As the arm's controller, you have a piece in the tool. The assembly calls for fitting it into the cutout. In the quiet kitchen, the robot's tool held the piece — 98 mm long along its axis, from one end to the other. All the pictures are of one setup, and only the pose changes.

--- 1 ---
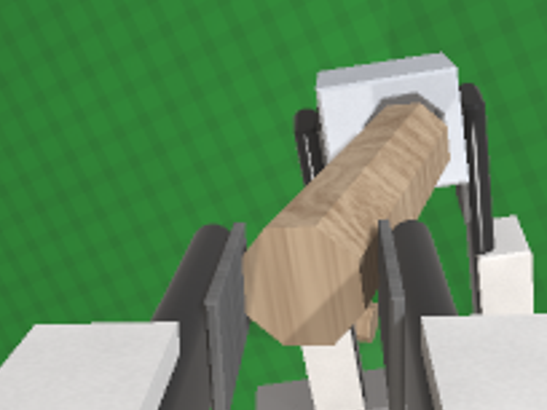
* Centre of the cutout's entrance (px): (404, 136)
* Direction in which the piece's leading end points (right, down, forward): [0.25, -0.38, 0.89]
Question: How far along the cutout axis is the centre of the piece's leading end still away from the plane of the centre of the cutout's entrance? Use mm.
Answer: Can't tell exactly when looking along the axis: probably 0 to 27 mm. A side view would settle it.

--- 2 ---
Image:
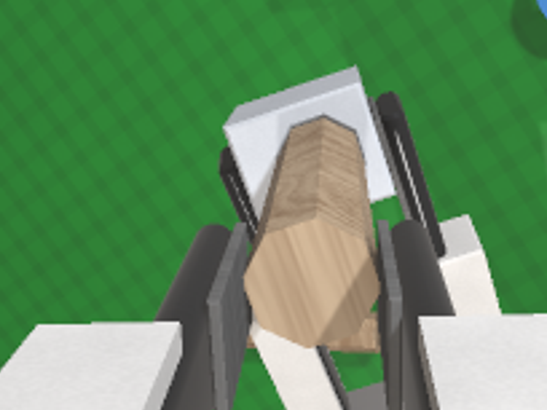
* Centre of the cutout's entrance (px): (321, 160)
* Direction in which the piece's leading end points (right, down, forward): [-0.01, -0.33, 0.94]
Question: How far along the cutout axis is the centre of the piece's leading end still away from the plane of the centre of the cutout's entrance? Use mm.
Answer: Can't tell exactly when looking along the axis: probably 0 to 17 mm. A side view would settle it.

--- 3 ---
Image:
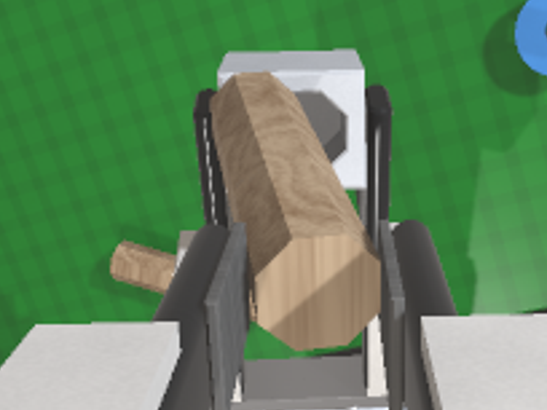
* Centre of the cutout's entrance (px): (304, 134)
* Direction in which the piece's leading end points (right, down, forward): [-0.21, -0.47, 0.86]
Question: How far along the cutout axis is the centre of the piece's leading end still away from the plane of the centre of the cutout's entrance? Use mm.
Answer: Can't tell exactly when looking along the axis: probably 0 to 18 mm. A side view would settle it.

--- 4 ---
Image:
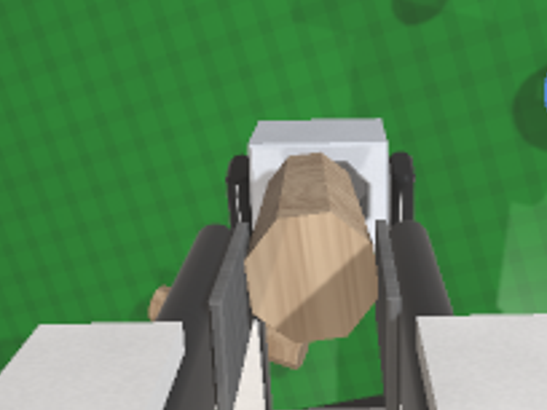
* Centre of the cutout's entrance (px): (329, 201)
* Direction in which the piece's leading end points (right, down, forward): [-0.04, -0.24, 0.97]
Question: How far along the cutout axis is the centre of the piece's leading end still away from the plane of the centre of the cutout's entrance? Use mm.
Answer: Can't tell exactly from this far: probably 0 to 24 mm. A closer look would help.
